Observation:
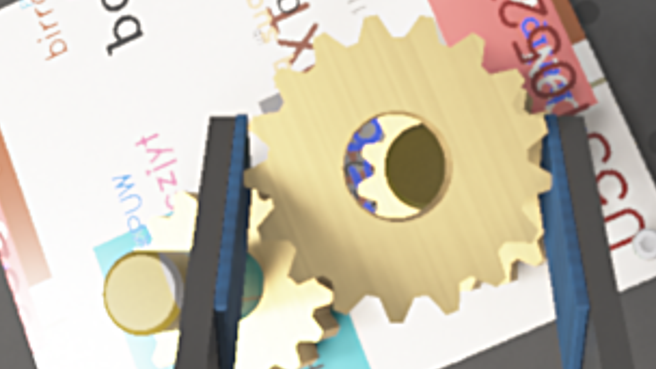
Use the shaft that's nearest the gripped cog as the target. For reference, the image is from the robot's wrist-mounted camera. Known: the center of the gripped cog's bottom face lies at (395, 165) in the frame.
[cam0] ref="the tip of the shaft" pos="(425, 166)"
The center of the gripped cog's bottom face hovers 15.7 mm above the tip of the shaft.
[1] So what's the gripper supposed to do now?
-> Swing the gripped cog's back end 11° to the left and 3° toward the top of the picture, pivoting on its leading end. Move the gripped cog 1.7 mm to the right and 0.8 mm toward the top of the picture. Then guide it straight on.
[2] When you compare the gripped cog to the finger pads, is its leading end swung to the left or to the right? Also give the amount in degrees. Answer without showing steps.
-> 0°
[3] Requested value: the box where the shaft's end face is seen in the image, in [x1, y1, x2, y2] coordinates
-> [389, 128, 462, 204]
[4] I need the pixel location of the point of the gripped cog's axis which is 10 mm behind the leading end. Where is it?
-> (396, 166)
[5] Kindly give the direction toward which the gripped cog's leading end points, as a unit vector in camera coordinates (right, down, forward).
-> [0.00, 0.12, 0.99]
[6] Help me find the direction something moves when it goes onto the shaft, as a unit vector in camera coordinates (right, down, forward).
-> [0.19, 0.17, 0.97]
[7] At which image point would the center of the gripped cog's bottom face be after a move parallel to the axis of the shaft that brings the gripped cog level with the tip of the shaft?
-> (414, 171)
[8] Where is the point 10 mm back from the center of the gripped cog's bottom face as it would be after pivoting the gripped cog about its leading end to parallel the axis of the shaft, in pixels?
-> (381, 161)
